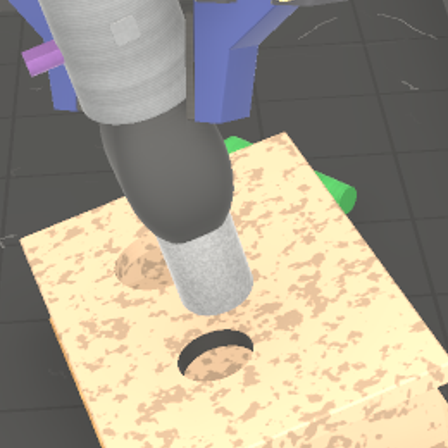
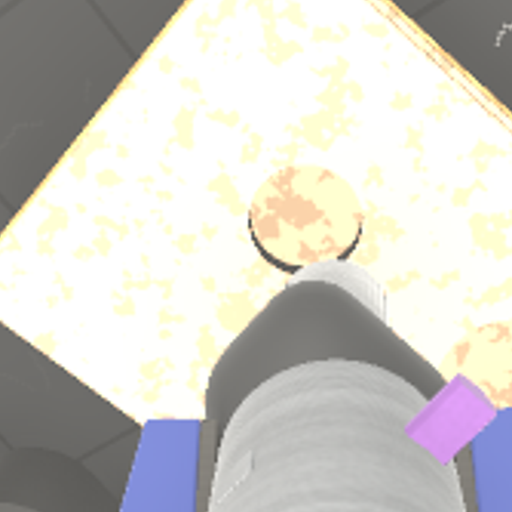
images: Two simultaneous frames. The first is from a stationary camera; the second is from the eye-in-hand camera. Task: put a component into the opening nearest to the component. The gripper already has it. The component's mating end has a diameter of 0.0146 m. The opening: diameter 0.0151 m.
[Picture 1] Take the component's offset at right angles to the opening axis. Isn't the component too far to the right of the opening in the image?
Yes
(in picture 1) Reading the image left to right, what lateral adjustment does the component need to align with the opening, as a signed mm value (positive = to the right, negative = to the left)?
-4.4 mm
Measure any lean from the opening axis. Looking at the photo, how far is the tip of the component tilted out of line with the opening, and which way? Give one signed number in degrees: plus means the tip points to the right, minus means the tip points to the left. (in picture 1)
2°
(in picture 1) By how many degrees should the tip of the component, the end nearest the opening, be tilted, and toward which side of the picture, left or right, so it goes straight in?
2° to the left
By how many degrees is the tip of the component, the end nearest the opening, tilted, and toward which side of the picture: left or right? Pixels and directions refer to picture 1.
2° to the right
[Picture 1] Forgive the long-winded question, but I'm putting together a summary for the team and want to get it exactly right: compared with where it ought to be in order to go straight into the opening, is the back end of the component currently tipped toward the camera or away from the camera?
Toward
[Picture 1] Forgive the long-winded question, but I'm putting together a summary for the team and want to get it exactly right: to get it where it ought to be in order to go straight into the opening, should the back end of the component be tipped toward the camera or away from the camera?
Away
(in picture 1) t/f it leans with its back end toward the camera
true
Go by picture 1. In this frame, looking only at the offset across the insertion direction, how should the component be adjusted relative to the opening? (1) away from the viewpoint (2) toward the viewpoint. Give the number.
2
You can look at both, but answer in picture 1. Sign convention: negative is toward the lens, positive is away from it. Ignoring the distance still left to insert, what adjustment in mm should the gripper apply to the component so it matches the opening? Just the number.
-9.8
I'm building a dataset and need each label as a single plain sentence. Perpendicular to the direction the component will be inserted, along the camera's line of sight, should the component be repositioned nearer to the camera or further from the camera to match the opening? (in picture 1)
It should be repositioned nearer to the camera.
